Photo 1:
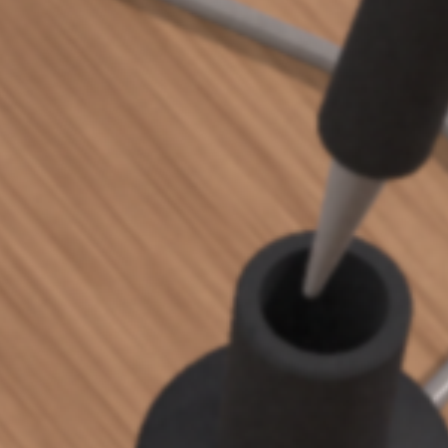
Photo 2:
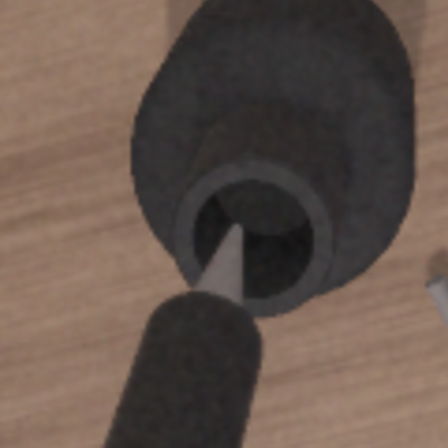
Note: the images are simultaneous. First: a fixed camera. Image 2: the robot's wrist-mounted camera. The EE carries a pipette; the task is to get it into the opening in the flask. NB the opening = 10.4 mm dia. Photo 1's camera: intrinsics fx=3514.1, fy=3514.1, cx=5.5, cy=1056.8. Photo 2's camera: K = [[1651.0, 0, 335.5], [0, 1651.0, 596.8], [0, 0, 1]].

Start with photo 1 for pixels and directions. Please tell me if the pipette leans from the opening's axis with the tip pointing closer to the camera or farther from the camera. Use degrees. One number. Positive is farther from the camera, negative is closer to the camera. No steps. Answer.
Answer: -2
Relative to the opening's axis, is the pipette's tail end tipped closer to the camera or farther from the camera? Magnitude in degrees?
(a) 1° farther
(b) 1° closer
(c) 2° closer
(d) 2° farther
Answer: d
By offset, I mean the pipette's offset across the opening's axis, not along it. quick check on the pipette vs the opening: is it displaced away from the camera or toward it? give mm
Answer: toward the camera, 1.8 mm
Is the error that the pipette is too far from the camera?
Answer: No
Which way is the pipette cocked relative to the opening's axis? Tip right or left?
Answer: Left
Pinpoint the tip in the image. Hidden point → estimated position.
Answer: (310, 291)
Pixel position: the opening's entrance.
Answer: (324, 300)
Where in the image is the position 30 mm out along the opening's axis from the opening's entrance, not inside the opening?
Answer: (364, 49)
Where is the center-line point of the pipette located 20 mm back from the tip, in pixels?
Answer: (376, 127)
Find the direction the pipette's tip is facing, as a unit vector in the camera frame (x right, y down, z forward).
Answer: [-0.16, 0.40, 0.90]
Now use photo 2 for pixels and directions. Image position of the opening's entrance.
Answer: (253, 240)
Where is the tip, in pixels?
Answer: (236, 230)
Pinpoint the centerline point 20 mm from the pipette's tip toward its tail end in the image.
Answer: (202, 349)
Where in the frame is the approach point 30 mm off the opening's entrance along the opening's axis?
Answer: (218, 371)
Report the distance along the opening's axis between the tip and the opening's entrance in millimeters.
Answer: 3.4 mm
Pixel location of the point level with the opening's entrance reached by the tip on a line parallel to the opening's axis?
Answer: (240, 218)
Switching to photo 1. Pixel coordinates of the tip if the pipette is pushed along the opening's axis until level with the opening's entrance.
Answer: (306, 317)
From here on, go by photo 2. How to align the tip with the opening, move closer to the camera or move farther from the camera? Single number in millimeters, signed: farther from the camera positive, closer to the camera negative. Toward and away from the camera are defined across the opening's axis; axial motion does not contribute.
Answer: +1.5
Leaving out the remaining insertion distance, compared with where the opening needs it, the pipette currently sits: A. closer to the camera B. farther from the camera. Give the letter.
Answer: A
